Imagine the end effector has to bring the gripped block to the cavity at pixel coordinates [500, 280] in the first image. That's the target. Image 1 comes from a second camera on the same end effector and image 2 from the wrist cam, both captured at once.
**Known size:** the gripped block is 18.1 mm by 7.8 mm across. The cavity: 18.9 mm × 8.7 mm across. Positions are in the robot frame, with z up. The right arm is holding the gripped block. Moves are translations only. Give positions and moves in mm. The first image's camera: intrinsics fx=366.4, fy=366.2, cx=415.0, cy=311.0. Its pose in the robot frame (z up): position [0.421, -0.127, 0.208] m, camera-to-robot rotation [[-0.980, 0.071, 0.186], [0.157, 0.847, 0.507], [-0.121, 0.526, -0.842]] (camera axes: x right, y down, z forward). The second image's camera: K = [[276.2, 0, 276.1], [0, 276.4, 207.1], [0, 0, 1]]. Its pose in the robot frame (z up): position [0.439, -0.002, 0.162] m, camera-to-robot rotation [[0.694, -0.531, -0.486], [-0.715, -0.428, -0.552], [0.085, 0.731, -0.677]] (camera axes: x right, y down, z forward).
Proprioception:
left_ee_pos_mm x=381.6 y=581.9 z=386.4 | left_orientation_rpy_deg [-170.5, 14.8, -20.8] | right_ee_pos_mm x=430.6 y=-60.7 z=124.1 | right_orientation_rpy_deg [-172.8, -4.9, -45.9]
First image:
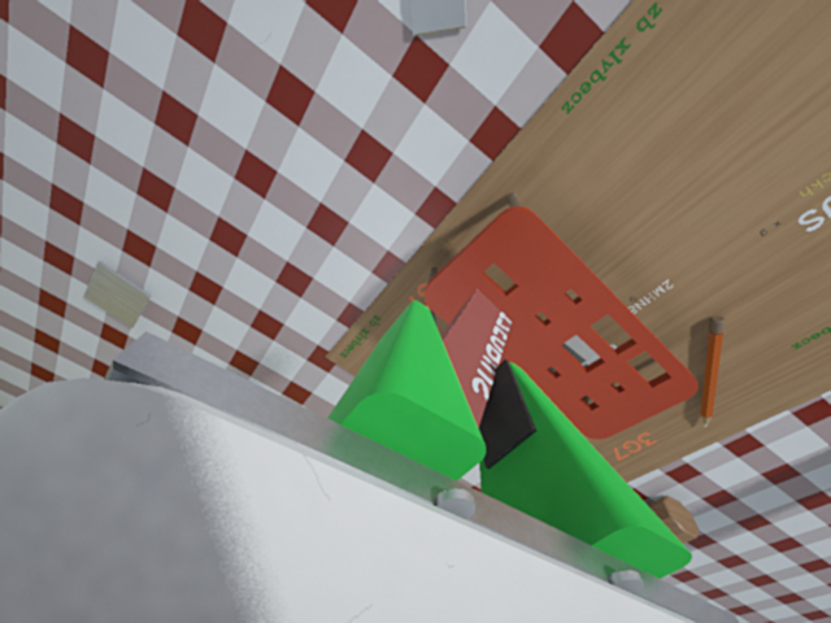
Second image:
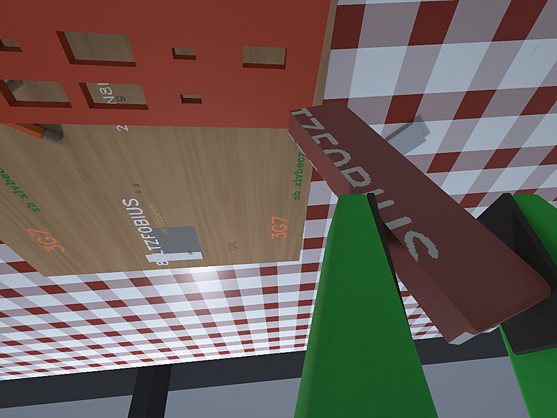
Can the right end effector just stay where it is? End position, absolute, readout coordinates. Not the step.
x=430.6 y=-60.7 z=124.1
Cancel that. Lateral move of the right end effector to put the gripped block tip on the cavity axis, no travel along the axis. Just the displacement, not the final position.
x=-7.7 y=10.9 z=0.0
